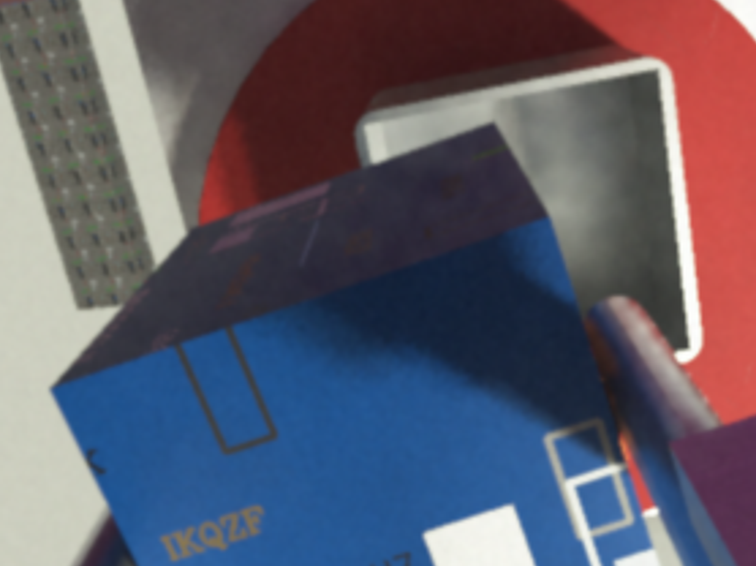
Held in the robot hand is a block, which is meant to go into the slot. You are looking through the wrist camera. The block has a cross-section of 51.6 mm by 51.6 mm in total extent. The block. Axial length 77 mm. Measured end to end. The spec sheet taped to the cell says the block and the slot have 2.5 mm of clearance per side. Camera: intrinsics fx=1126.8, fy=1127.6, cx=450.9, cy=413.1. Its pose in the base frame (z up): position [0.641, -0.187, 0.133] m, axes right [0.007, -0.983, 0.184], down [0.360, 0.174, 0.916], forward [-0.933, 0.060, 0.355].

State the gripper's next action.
Turn the block 8° clockwise, as seen from its tail end. Move the block 26 mm right and 5 mm toward the top of the picture. Then slide it straight in.
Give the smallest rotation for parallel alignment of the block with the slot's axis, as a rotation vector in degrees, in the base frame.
[0, 0, 1]
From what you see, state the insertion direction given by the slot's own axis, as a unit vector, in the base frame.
[-1.00, 0.00, 0.00]
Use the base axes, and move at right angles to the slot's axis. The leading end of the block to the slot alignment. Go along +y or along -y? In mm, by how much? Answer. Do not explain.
26 mm -y
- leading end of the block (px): [396, 321]
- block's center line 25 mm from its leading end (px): [394, 369]
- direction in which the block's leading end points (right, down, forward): [-0.03, -0.36, 0.93]
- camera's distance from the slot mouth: 22.7 cm
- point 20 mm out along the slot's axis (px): [542, 266]
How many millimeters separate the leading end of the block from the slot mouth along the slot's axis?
Can't tell exactly when looking along the axis: probably 19 to 43 mm. A look from the side would help.
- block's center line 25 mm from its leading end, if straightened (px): [389, 369]
